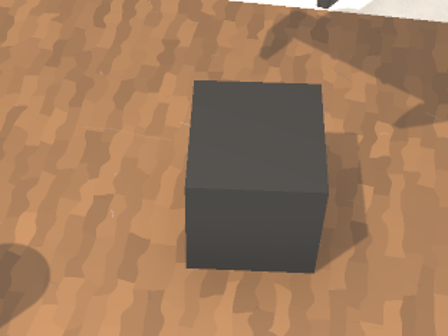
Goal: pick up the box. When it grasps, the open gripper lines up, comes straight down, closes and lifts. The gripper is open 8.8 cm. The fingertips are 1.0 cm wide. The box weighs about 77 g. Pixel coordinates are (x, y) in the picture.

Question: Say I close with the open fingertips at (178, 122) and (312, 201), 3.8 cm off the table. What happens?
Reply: A finger hits the box on the way in.
